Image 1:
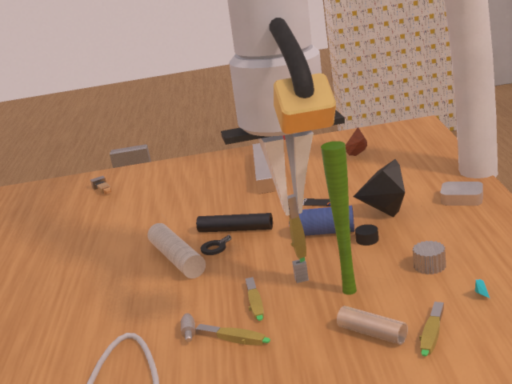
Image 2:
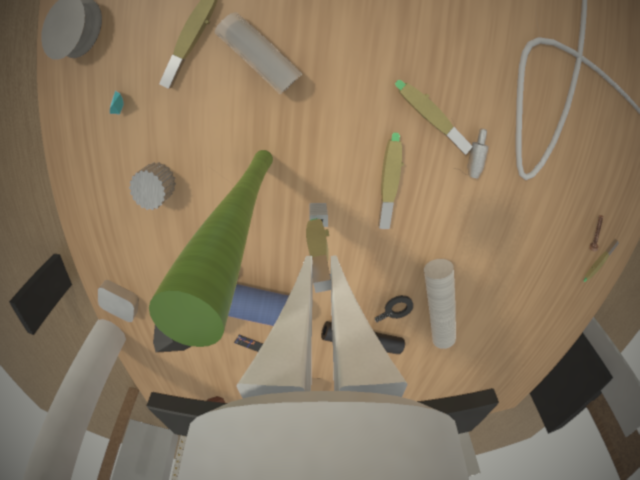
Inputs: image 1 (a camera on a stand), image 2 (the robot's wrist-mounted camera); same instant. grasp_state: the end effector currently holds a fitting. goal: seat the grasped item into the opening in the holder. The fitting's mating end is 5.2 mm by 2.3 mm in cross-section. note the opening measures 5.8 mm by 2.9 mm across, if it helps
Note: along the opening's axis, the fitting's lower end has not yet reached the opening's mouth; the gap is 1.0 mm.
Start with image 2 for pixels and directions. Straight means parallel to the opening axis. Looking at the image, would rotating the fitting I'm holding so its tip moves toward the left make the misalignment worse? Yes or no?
Yes
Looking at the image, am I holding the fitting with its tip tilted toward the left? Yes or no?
Yes
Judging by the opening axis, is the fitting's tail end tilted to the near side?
yes
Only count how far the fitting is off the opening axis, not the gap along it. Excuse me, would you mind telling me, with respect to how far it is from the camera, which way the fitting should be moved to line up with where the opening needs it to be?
Farther from the camera
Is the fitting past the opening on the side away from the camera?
No
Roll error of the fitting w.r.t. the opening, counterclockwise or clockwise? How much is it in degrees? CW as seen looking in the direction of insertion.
Unclear from this view: probably between 9.0° clockwise and 24.0° counterclockwise. A closer look or another angle would help.
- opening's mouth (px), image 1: (299,262)
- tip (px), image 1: (302,261)
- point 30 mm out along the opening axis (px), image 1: (295,233)
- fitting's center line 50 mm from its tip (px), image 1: (293,213)
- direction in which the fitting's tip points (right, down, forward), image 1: [0.18, 0.88, 0.44]
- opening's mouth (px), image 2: (318,221)
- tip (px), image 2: (314,219)
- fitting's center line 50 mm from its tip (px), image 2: (320,264)
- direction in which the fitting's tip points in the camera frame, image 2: [-0.07, -0.48, 0.87]
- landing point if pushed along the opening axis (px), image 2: (314,218)
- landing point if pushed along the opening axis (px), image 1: (302,262)
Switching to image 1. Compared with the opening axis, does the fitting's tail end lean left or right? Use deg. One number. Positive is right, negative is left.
-2.1
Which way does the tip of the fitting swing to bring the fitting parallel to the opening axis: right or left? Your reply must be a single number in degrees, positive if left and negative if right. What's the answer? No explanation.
2.1
